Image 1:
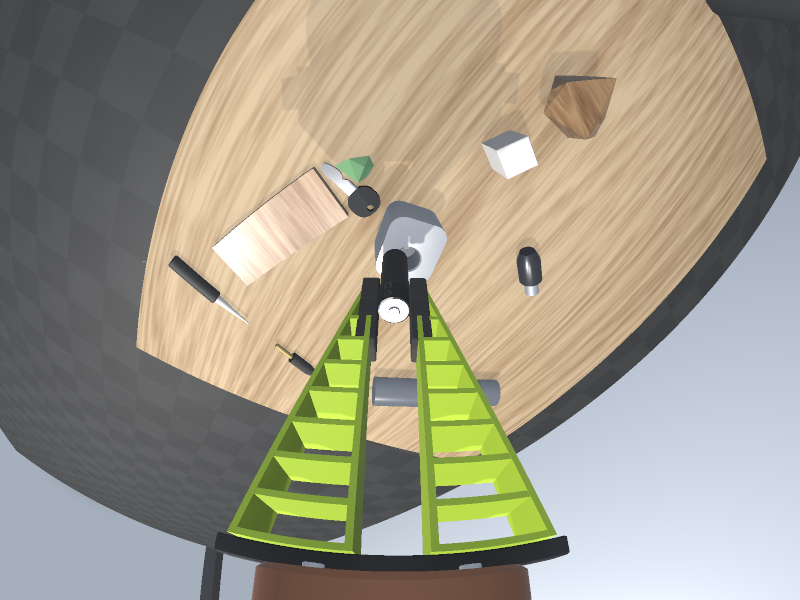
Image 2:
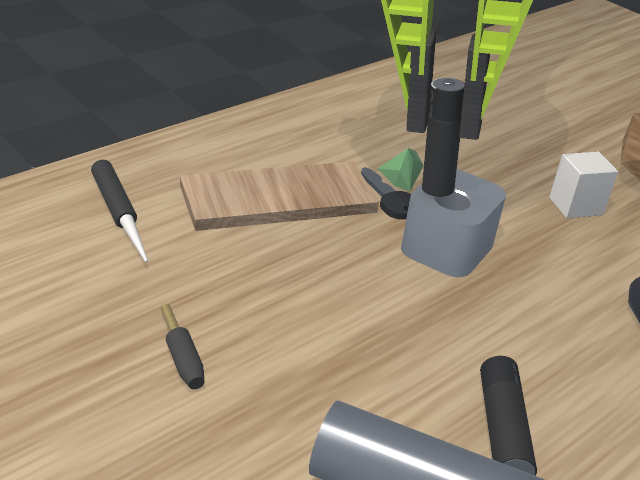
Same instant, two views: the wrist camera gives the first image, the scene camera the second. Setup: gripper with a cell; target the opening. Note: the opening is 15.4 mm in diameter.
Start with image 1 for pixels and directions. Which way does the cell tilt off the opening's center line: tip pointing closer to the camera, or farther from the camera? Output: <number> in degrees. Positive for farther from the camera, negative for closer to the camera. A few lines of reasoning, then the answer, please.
Tip at (394, 259)
50 mm back along its center line: (394, 310)
If it were straight, that would be at (404, 313)
The difference has a component of 4.6 px closer to the camera
At about 1.78 px/mm, that's 4.6 / 1.78 = 2.6 mm
Its tail end leans asin(2.6 / 50) = 3° that way, so its tip points farther from the camera
Answer: 3
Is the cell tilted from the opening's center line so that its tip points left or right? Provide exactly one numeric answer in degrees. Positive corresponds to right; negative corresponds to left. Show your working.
Tip at (394, 259)
50 mm back along its center line: (394, 310)
If it were straight, that would be at (404, 313)
The difference has a component of 9.5 px left
At about 2.26 px/mm, that's 9.5 / 2.26 = 4.2 mm
Its tail end leans asin(4.2 / 50) = 5° that way, so its tip points right
Answer: 5
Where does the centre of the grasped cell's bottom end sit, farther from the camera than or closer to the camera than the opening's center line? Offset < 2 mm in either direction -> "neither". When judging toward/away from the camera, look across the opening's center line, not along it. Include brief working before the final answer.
Image 1: tip at (394, 259), opening at (407, 259)
Image 2: tip at (438, 189), opening at (453, 199)
Let g be the gap along the axis, d the offset away from image 1's camera, and s the offset to the right in image 1
s ≈ -6.9 mm
In image 1 it looks -1.6 mm out along the axis: 0.49 g + 0.87 d + 0.03 s = -1.6
In image 2 it looks 3.0 mm out along the axis: 0.85 g - 0.52 d + 0.11 s = 3.0
Solving: g = 2.6 mm, d = -3.0 mm
Answer: closer
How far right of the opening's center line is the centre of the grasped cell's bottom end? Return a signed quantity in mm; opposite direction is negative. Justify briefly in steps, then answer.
Tip at (394, 259), opening at (407, 259)
Gap along the axis ≈ 2.5 mm
Pushed straight in, it lands at (394, 257)
Its miss has a component of 11.9 px left
Scale that way ≈ 1.73 px/mm
Offset = 11.9 / 1.73 = 6.9 mm
Answer: -6.9
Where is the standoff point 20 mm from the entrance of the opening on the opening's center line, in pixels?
(411, 277)
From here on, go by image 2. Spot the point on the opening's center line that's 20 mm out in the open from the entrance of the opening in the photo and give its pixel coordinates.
(461, 160)
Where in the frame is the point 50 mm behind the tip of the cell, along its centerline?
(448, 84)
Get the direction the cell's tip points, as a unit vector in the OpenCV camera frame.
[-0.01, 0.84, 0.55]
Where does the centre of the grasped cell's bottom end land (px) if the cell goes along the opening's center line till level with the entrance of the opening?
(437, 193)
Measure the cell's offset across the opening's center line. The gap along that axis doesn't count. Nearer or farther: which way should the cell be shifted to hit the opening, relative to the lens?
Nearer
